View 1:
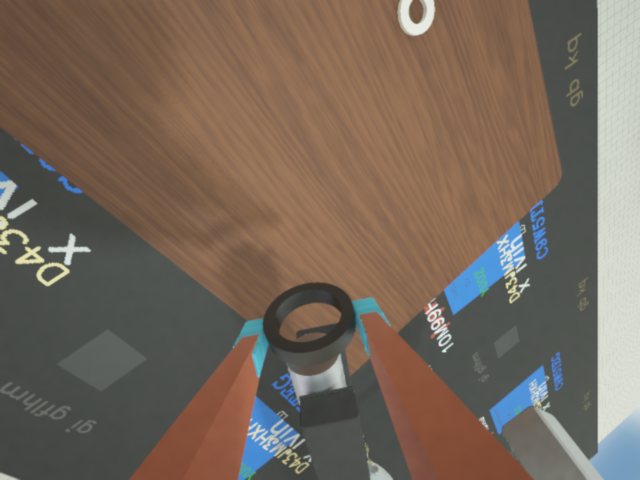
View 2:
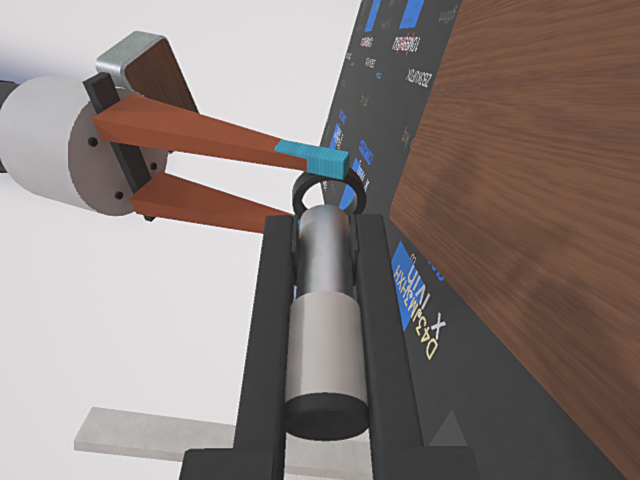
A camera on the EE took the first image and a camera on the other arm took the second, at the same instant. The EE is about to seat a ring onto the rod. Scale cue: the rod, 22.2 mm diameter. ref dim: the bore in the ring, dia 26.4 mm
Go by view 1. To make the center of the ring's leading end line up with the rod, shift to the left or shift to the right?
left
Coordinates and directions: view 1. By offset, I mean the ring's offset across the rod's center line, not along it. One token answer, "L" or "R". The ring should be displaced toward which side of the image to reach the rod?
L
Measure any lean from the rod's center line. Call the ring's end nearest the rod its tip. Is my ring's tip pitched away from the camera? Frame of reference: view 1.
Yes.
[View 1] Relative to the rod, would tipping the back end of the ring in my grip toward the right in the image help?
Yes
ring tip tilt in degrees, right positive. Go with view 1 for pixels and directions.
2
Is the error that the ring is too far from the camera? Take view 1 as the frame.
Yes
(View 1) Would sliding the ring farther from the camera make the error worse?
Yes
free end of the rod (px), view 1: (312, 352)
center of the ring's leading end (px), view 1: (311, 327)
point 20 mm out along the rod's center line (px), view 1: (303, 315)
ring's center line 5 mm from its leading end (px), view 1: (309, 318)
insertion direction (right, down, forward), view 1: [0.16, 0.87, 0.47]
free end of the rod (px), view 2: (324, 222)
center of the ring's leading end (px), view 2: (329, 203)
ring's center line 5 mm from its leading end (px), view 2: (328, 197)
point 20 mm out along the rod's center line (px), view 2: (324, 195)
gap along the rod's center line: 1.1 cm
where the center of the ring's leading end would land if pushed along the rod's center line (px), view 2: (329, 219)
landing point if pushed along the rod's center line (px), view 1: (316, 347)
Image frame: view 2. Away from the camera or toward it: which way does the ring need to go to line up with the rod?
away
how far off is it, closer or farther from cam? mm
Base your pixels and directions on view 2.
closer, 2 mm
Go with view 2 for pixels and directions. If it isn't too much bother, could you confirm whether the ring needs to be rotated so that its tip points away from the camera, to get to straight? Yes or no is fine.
Yes
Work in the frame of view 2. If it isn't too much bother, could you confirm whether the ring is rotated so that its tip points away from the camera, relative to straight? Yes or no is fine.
No
